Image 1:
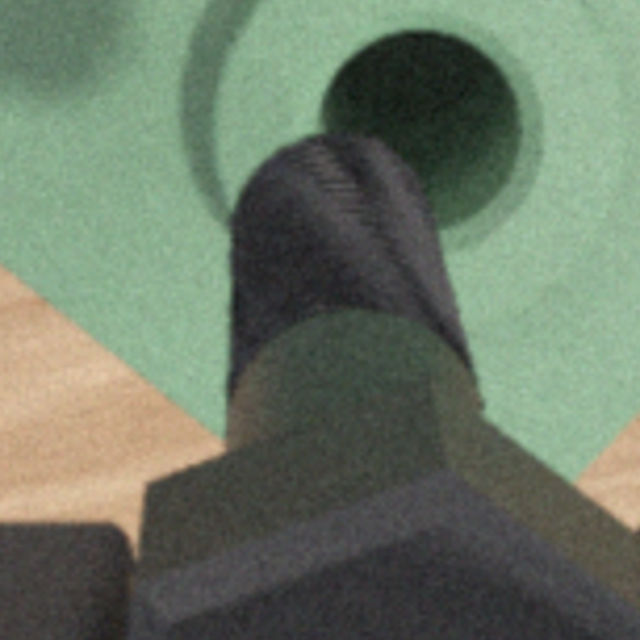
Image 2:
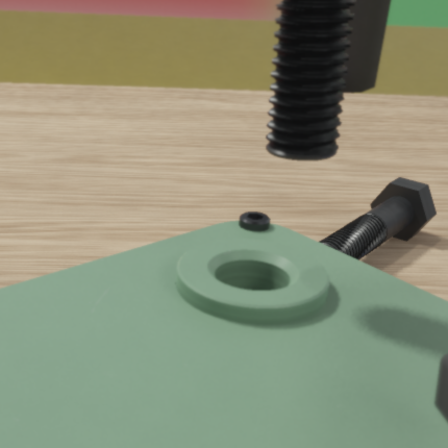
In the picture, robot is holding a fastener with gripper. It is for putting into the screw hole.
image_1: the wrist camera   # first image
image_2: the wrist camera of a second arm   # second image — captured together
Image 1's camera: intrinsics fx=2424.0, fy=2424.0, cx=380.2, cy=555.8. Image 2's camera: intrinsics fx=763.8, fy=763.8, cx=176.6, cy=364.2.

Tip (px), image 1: (332, 230)
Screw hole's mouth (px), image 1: (419, 137)
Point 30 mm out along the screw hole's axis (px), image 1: (433, 255)
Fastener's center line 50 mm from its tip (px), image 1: (374, 599)
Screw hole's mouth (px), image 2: (253, 269)
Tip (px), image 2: (301, 151)
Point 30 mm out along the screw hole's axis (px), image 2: (273, 96)
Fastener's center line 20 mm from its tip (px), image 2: (314, 17)
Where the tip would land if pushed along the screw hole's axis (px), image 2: (284, 270)
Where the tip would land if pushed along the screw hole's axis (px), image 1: (335, 149)
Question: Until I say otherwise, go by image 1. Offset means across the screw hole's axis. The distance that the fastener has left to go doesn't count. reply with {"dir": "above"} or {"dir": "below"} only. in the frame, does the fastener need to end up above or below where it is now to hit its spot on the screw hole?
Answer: {"dir": "above"}
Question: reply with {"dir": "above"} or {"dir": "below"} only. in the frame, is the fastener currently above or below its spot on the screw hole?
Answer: {"dir": "below"}
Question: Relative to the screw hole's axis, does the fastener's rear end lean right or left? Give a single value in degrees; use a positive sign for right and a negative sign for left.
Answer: 2
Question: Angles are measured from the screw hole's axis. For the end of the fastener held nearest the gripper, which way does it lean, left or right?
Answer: right
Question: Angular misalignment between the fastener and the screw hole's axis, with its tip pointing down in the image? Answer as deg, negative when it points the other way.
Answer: -2
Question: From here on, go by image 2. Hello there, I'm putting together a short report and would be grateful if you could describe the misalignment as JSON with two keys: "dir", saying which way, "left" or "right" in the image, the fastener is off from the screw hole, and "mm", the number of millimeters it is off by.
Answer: {"dir": "right", "mm": 5.5}
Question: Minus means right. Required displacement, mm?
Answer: 5.5 mm
